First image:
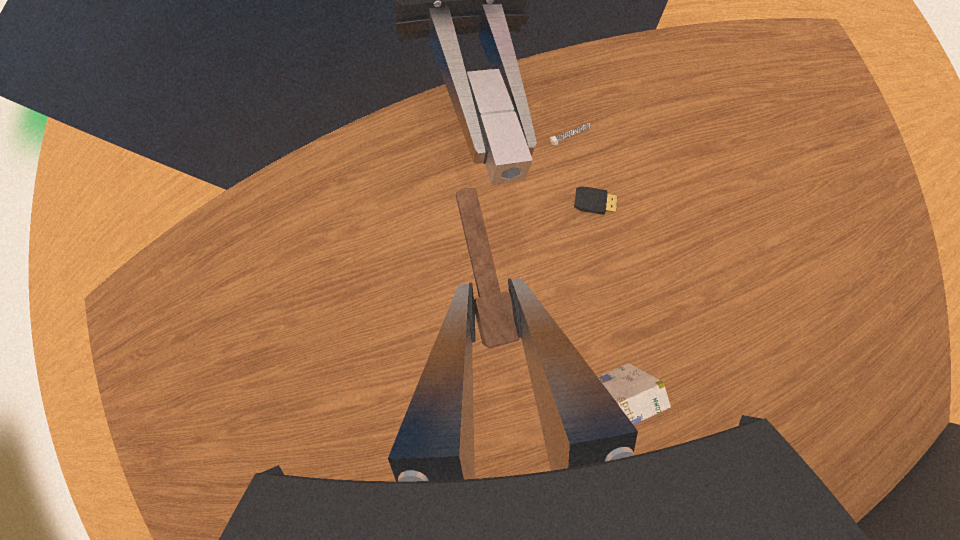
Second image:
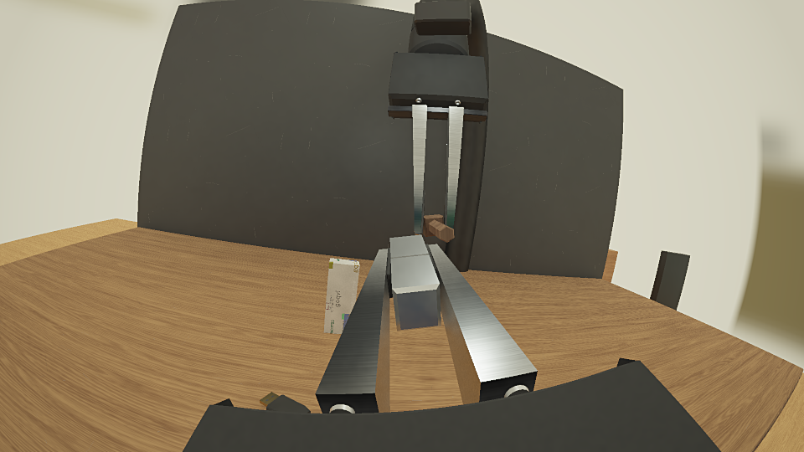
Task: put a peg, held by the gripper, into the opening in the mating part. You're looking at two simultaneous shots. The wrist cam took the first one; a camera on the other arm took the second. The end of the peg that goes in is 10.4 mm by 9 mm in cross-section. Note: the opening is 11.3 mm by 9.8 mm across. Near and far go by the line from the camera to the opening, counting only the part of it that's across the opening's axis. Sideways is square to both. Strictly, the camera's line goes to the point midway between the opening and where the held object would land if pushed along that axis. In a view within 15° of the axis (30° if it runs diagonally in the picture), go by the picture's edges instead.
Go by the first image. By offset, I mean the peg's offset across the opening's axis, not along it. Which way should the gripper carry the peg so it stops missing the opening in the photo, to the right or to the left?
It should carry it to the right.
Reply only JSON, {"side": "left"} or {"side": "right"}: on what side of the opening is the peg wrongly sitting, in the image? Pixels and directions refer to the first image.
{"side": "left"}
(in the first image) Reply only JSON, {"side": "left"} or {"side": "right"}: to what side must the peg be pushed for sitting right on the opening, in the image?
{"side": "right"}
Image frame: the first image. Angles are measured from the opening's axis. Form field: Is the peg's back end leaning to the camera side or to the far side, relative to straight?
The back end leans 10° to the far side.
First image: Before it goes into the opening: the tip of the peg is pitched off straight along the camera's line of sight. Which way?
Toward the lens
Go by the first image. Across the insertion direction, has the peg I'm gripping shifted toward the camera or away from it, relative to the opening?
It has shifted toward the camera.
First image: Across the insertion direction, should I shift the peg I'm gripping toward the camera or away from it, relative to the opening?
I should shift it away from the camera.
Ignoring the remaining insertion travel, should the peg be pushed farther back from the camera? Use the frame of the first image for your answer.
Yes.
